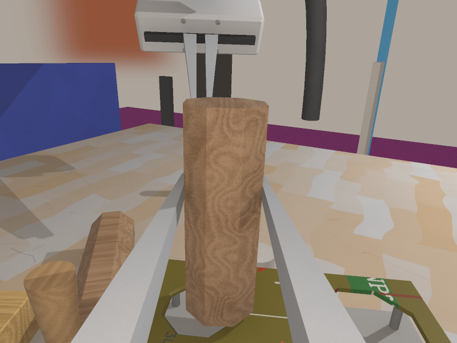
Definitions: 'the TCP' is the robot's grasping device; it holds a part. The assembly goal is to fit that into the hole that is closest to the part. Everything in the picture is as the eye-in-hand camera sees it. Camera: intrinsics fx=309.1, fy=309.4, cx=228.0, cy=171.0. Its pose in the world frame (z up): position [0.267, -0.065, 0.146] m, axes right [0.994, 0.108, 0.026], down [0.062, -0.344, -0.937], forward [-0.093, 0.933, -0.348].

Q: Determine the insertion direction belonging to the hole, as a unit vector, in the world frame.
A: [0.00, 0.00, -1.00]
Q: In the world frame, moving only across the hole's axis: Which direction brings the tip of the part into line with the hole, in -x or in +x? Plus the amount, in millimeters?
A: -x, 9.3 mm
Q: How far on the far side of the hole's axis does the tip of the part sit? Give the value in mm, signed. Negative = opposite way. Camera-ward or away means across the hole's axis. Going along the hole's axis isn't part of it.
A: -0.6
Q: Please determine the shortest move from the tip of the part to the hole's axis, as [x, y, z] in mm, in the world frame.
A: [-9.3, -0.9, 0.0]
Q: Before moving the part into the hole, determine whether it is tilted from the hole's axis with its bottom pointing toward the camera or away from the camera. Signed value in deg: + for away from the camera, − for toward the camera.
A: -1
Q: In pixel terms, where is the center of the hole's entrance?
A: (200, 306)
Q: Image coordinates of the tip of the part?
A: (219, 300)
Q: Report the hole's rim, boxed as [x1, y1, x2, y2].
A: [164, 282, 234, 335]
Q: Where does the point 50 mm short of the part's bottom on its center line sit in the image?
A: (222, 206)
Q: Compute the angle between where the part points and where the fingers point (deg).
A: 92°
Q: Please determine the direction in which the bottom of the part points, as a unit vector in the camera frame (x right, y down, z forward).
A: [-0.03, 0.94, 0.34]
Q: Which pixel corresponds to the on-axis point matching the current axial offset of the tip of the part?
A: (200, 299)
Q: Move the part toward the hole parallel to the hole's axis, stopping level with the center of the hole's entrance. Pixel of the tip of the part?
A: (219, 306)
